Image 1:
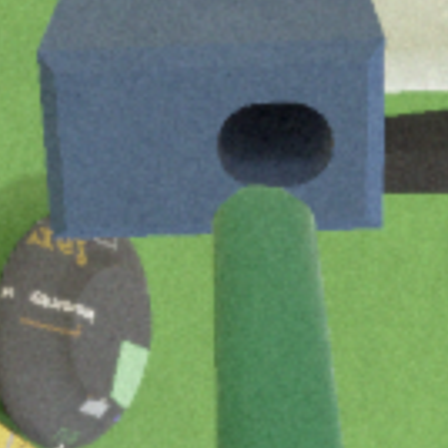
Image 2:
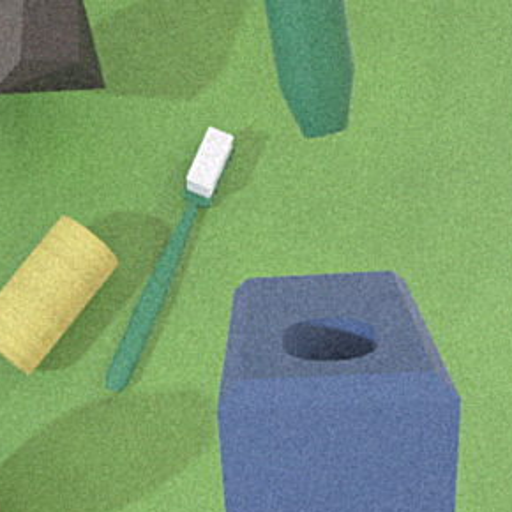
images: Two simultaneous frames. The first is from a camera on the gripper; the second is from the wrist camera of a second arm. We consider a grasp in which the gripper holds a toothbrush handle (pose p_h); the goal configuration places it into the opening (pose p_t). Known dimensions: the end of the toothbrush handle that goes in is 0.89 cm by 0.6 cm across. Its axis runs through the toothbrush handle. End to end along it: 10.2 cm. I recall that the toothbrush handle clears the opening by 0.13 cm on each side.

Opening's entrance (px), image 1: [274, 145]
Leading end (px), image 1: [261, 204]
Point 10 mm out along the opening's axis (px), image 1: [277, 177]
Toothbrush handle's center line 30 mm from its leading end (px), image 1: [275, 396]
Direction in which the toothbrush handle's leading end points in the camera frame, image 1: [0.03, -0.57, 0.82]
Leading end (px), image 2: [325, 130]
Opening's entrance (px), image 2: [329, 338]
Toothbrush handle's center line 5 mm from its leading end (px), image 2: [315, 65]
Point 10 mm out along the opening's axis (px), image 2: [327, 225]
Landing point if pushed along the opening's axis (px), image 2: [329, 332]
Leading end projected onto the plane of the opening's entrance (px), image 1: [258, 145]

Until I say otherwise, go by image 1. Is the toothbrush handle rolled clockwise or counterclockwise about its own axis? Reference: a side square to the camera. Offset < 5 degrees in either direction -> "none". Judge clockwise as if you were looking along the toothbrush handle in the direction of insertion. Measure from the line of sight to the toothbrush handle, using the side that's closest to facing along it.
Clockwise

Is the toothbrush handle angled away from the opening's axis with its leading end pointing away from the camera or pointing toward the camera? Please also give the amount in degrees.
Toward, 8.4 degrees

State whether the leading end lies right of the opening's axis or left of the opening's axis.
Left

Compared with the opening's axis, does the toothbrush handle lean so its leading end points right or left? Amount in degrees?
Left, 0.4 degrees

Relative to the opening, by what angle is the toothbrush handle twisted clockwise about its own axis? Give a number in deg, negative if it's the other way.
5.8
